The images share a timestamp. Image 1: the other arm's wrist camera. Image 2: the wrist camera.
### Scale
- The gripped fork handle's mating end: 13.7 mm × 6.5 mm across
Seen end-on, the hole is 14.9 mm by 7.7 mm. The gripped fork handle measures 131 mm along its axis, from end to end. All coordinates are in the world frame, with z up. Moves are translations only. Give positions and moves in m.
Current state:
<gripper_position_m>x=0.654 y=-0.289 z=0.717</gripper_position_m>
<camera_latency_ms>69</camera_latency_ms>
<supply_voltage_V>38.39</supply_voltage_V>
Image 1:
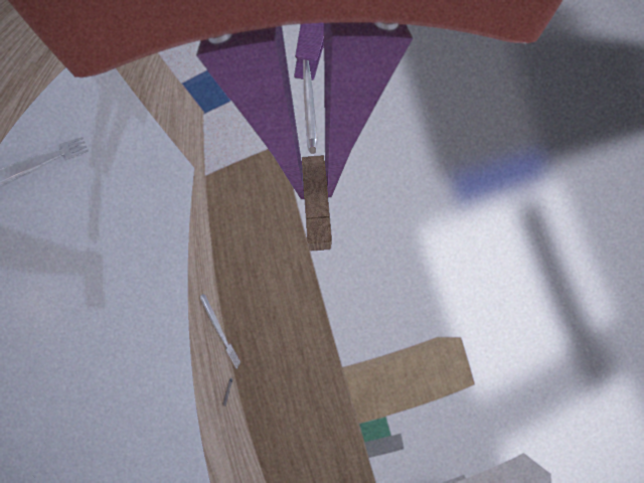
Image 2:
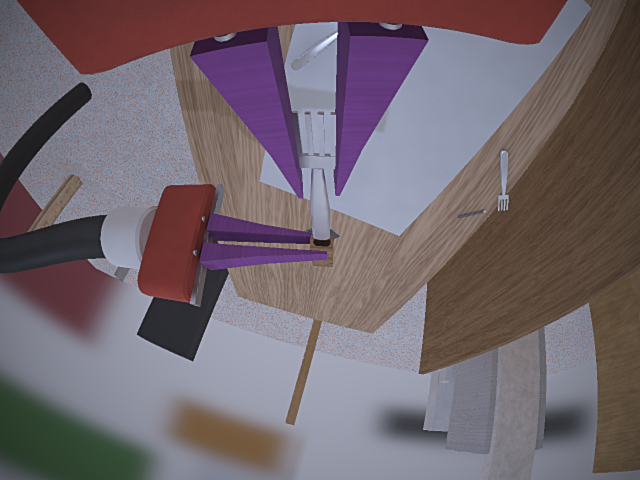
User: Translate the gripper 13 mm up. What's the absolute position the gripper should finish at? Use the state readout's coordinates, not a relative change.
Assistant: x=0.654 y=-0.289 z=0.730
